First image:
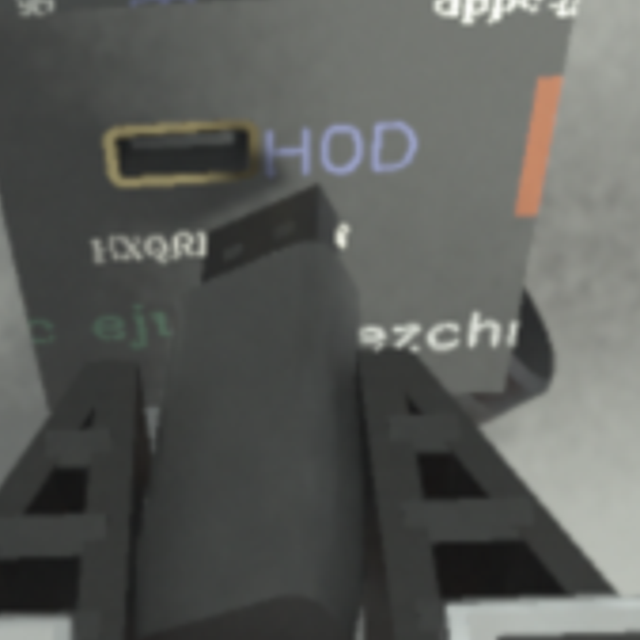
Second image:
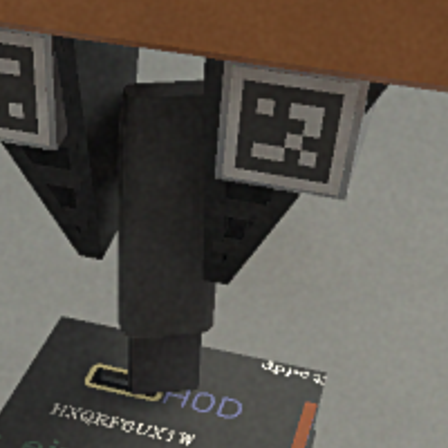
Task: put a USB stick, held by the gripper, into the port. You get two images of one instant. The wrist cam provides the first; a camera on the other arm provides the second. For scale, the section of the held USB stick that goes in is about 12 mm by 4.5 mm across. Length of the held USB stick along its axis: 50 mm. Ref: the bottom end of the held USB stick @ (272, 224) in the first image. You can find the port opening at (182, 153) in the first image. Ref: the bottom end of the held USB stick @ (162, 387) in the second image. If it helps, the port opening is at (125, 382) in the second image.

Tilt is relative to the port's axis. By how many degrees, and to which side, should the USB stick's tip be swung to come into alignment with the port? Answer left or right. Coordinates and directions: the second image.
3 degrees, left
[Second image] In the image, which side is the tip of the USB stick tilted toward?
Right
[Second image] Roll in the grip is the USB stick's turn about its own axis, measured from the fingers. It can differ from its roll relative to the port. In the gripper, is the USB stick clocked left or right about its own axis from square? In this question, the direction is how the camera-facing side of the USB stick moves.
Right
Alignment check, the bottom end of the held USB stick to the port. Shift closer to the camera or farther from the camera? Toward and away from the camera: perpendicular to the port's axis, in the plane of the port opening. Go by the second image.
Farther
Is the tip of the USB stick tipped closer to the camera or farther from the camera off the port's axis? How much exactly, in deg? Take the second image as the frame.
Closer, 9 degrees
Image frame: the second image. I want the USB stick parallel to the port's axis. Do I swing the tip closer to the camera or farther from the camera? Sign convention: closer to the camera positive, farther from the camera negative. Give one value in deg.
-9
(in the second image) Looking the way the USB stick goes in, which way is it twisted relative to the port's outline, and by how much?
Counterclockwise, 27°
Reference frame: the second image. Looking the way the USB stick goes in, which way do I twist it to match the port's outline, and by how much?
Clockwise, 27°
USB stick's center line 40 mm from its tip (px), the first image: (249, 538)
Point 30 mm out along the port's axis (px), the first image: (182, 394)
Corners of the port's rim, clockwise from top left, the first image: (113, 135), (249, 126), (250, 171), (119, 179)
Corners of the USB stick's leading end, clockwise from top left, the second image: (126, 383), (193, 378), (198, 390), (131, 396)
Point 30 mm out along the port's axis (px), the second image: (133, 237)
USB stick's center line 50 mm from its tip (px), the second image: (172, 90)
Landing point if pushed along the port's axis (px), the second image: (160, 408)
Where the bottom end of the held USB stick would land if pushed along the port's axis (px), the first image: (270, 190)
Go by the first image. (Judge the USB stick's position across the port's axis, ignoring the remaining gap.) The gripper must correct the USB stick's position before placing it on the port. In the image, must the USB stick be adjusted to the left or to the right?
To the left
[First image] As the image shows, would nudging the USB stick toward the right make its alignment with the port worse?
Yes
